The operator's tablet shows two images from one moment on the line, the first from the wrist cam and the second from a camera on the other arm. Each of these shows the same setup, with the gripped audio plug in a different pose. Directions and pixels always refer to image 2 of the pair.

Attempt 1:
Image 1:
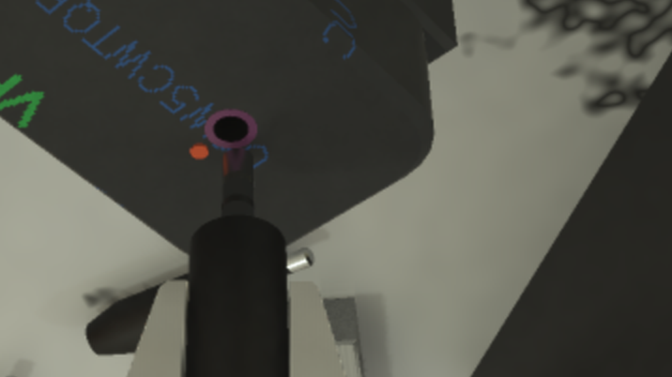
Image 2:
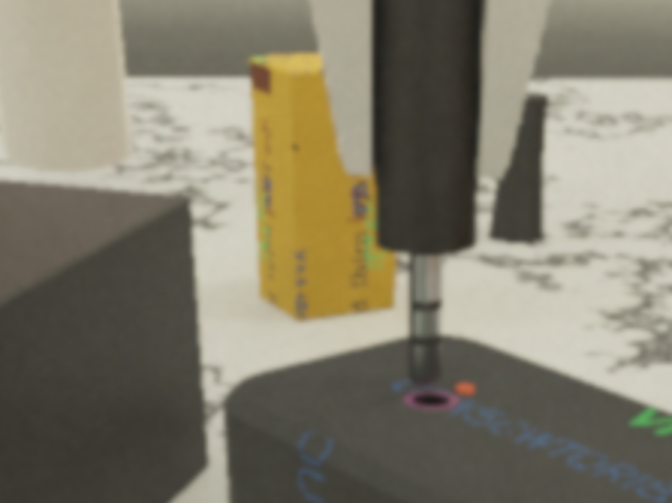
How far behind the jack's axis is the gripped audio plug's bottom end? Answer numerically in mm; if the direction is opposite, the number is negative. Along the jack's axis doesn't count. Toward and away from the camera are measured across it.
+3.2

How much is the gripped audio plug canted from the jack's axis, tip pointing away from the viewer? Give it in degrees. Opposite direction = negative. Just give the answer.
-1

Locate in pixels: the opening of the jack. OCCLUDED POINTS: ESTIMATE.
(431, 400)

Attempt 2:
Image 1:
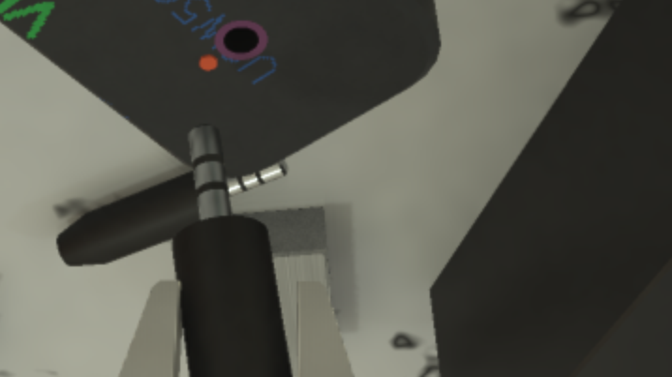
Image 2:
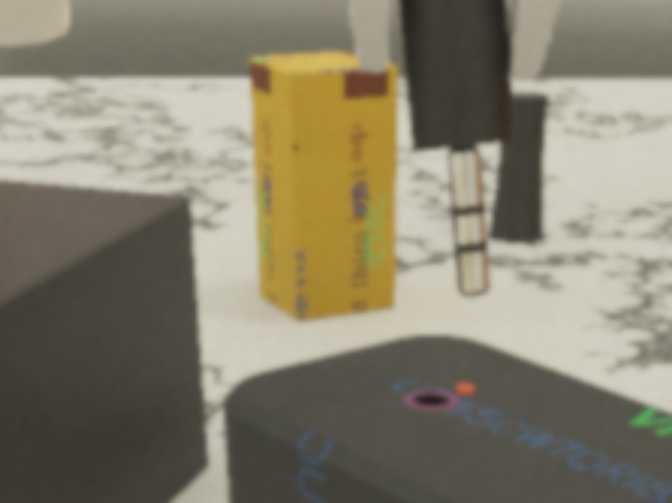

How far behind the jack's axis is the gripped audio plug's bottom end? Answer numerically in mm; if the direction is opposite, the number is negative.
+4.4

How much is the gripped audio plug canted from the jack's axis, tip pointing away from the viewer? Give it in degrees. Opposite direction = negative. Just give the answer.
-10

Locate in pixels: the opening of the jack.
(431, 400)
